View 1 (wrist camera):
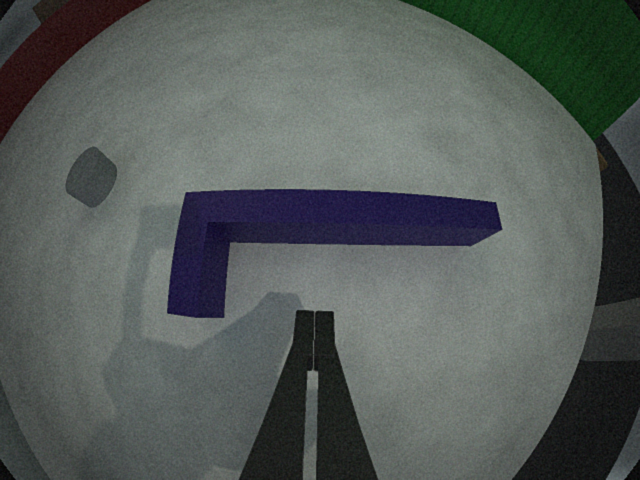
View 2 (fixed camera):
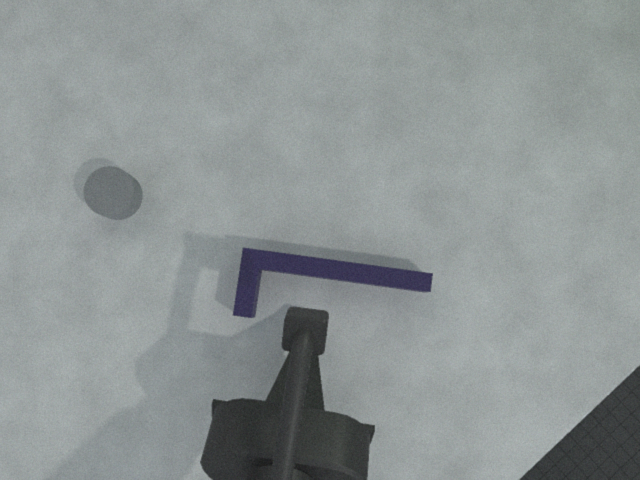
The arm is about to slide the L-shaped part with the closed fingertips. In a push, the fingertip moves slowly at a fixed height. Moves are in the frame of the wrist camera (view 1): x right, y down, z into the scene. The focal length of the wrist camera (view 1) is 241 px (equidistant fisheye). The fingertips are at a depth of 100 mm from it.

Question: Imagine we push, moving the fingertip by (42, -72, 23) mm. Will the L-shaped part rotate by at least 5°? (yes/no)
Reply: yes

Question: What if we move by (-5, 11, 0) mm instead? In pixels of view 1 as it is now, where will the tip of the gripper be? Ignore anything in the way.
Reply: (302, 342)

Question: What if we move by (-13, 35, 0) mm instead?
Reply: (288, 385)

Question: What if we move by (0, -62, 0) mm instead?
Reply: (314, 174)
